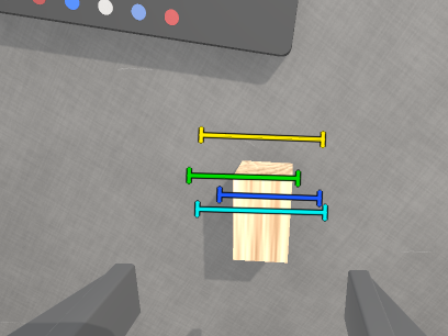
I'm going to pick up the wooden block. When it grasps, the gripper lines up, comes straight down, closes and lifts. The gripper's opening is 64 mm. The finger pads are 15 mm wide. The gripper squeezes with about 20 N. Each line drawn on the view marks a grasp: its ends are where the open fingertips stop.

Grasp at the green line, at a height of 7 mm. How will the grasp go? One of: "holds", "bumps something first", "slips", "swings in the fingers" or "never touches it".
holds
